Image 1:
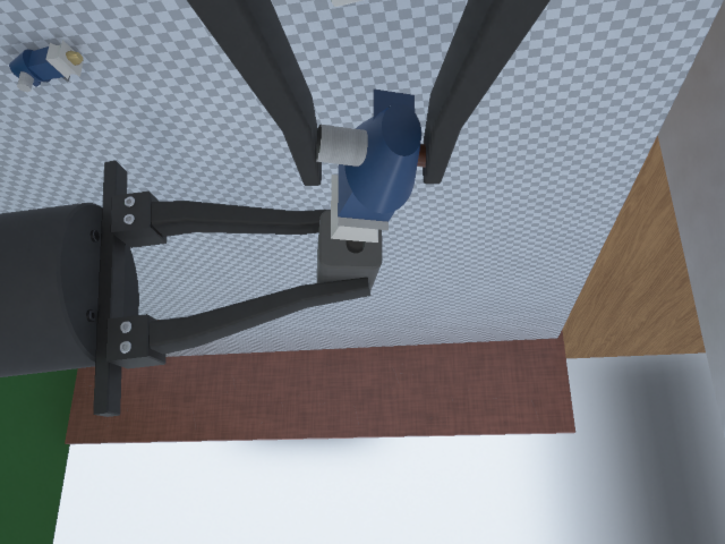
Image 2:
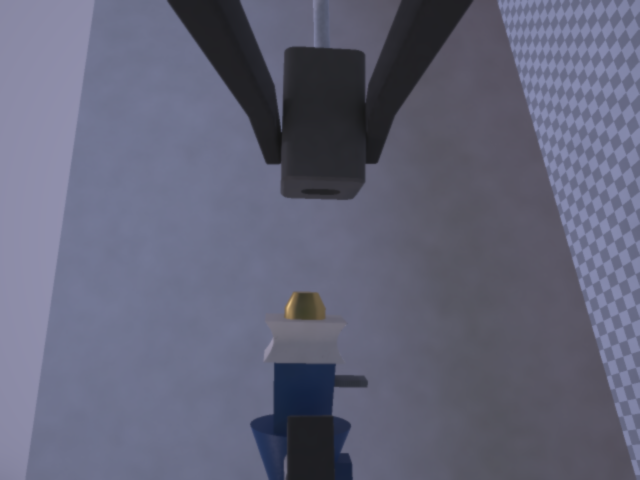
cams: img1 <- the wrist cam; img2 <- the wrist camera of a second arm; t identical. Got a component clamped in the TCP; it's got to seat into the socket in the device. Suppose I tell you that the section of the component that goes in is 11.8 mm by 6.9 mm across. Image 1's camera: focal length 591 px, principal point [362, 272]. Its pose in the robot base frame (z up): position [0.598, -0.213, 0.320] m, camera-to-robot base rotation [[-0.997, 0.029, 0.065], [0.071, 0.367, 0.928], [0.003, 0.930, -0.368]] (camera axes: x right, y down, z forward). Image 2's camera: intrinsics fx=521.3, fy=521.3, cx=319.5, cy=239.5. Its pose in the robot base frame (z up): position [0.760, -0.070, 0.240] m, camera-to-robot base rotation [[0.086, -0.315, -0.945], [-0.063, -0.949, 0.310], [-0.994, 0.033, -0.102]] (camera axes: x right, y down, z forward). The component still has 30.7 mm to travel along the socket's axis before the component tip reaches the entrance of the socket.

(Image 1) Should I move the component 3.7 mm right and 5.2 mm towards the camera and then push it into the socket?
No. That move goes the wrong way. Swing the component's back end 9 degrees left, pivoting on its tip. Shift the component 3.7 mm right and 5.2 mm away from the camera. Then push it straight in.
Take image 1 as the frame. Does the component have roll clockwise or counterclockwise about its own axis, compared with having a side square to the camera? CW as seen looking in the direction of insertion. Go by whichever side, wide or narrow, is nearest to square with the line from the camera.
counterclockwise
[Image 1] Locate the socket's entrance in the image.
[355, 238]
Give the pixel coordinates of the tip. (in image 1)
[349, 216]
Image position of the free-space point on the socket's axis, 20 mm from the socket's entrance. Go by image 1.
[360, 218]
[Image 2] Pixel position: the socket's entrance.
[320, 191]
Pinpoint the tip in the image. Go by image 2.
[305, 292]
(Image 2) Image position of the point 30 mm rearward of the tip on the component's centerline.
[301, 397]
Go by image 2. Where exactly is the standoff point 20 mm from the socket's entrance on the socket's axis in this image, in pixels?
[319, 257]
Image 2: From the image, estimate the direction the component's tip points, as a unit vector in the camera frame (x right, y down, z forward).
[0.04, -1.00, 0.00]
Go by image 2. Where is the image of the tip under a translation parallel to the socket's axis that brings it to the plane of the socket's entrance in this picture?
[307, 187]
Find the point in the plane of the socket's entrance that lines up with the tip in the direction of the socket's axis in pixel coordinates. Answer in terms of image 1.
[343, 248]
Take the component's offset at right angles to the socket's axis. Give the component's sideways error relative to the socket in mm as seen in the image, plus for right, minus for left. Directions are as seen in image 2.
-4.0 mm
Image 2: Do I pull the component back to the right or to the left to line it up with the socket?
right
